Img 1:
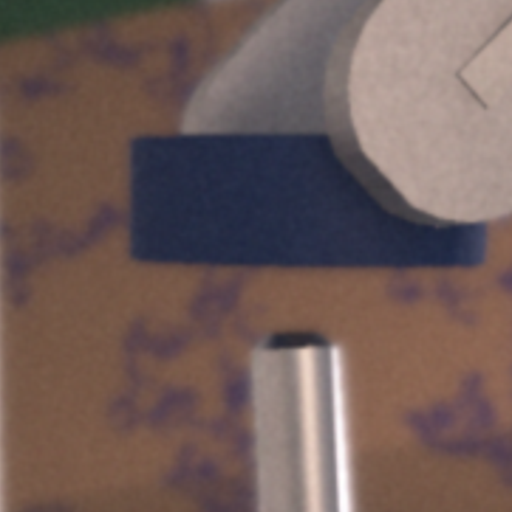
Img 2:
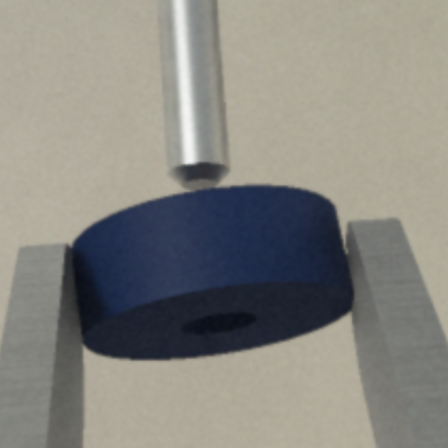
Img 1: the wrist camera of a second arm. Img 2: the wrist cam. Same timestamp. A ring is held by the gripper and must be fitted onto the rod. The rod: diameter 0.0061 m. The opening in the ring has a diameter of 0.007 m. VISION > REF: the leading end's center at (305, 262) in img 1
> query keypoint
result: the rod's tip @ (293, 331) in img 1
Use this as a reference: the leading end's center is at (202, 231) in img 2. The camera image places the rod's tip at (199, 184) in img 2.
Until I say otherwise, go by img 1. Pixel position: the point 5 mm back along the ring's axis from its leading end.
(306, 192)

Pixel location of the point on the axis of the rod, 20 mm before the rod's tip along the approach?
(278, 49)

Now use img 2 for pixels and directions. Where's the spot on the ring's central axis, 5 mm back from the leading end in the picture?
(211, 283)

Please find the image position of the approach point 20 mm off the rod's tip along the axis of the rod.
(214, 400)

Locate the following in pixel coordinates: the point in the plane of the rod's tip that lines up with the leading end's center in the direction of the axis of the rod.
(199, 181)

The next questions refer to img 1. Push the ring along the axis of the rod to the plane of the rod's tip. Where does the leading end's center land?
(309, 330)

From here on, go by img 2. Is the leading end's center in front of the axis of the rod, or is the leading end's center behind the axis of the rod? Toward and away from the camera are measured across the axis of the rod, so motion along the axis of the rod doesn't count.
In front

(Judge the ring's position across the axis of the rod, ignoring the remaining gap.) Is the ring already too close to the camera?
Yes

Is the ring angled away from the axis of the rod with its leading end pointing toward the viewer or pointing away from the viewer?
Away

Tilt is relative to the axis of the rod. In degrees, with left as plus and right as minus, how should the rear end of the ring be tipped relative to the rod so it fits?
+6°

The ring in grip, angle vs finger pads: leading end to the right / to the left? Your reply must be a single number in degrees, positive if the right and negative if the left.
-5
